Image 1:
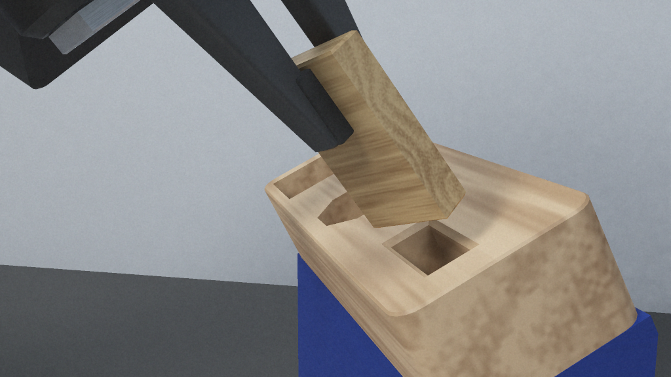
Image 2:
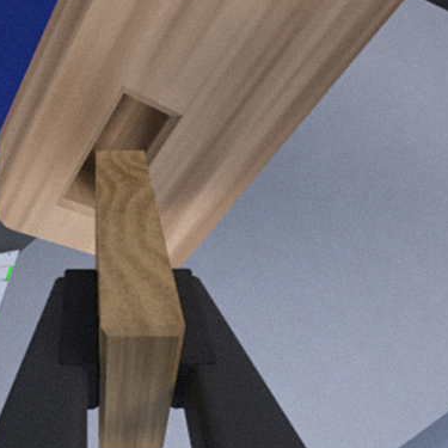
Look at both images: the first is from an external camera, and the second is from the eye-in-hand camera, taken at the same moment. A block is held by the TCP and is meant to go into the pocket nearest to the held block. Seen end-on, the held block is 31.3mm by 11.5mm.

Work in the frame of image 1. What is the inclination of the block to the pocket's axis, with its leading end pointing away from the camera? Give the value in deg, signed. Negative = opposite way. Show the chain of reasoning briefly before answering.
If it were straight, the block would be seen about 69° from end-on
It's seen about 67° from end-on
Its back end leans 69 - 67 = 2° nearer to the camera, so its leading end points further from the camera
Answer: 2
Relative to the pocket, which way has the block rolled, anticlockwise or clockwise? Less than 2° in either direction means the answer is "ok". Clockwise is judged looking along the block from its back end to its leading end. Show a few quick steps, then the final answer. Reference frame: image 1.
Across its leading end, its midline runs from (411, 223) to (427, 202)
Matched to the pocket, that would run from (407, 222) to (432, 202)
So it's rolled about 28° anticlockwise
Answer: anticlockwise
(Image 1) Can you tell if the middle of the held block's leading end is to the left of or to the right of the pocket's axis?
right
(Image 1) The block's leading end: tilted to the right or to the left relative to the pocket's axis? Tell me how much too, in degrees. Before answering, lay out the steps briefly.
Leading end at (419, 212)
50 mm back along its center line: (323, 76)
If it were straight, that would be at (345, 61)
The difference has a component of 26.7 px to the left
At about 3.61 px/mm, that's 26.7 / 3.61 = 7.4 mm
Its back end leans asin(7.4 / 50) = 9° that way, so its leading end points to the right
Answer: right, 9°
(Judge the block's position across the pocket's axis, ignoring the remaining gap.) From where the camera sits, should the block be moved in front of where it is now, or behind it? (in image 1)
behind
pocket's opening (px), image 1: (426, 244)
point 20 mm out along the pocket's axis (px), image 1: (399, 188)
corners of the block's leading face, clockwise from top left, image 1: (395, 207), (464, 196), (447, 218), (378, 227)
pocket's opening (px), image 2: (115, 162)
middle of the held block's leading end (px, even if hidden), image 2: (117, 204)
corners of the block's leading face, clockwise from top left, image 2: (99, 152), (139, 152), (132, 249), (97, 249)
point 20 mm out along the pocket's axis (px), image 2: (131, 204)
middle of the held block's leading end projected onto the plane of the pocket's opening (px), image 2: (109, 179)
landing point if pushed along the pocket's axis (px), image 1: (436, 247)
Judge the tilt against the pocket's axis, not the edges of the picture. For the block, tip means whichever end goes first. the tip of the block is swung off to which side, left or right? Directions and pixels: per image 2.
right
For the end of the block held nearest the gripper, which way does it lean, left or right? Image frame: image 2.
left
